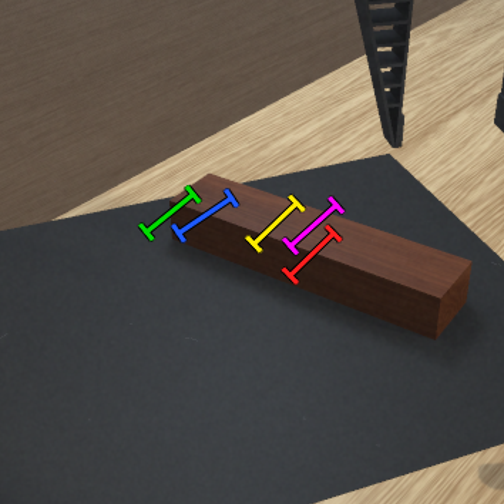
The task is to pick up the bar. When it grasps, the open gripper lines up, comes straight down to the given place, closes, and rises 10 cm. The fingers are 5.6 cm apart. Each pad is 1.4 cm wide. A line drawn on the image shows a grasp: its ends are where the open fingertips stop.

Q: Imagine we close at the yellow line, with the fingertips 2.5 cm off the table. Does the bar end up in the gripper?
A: Yes
